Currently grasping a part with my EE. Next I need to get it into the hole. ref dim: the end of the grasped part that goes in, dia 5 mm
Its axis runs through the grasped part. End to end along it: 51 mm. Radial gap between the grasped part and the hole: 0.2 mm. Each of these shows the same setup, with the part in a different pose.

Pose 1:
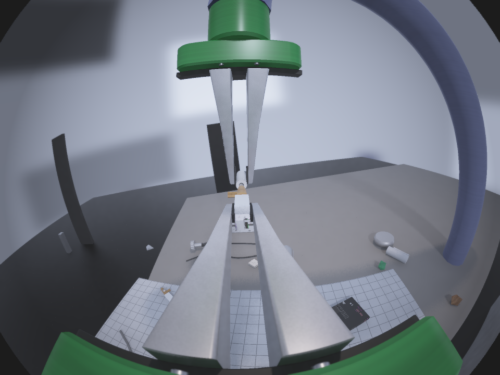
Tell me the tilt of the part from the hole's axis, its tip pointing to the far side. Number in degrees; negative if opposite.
0
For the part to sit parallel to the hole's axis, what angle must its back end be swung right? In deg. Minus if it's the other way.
0
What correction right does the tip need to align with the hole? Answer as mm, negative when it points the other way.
0.0
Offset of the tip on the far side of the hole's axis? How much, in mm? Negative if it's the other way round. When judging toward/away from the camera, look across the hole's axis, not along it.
0.0
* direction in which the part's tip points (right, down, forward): [-0.05, -0.35, 0.93]

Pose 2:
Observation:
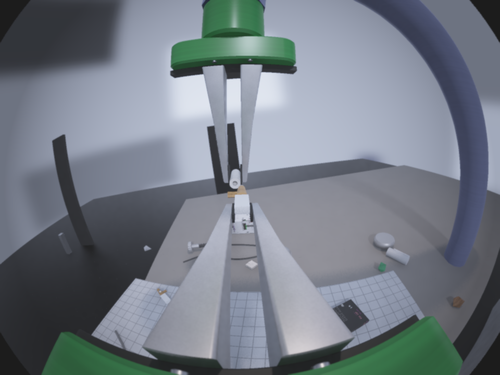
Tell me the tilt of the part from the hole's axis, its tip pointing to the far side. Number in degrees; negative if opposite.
-1
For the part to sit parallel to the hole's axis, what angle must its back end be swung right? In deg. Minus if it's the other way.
0
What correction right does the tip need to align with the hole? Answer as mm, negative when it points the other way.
-6.8
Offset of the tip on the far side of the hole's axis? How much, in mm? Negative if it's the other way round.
+2.7
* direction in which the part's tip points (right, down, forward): [-0.05, -0.35, 0.93]

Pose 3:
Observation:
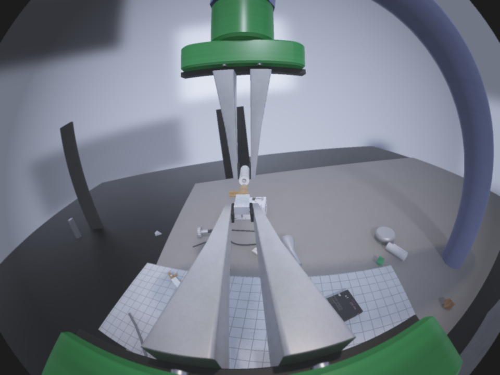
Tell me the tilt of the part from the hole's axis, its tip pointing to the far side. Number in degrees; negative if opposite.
+3
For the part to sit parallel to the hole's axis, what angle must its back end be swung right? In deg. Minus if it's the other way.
+1
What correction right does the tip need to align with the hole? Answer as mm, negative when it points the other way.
-0.5
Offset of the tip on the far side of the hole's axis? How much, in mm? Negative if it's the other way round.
-2.3
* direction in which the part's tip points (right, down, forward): [0.01, -0.38, 0.92]
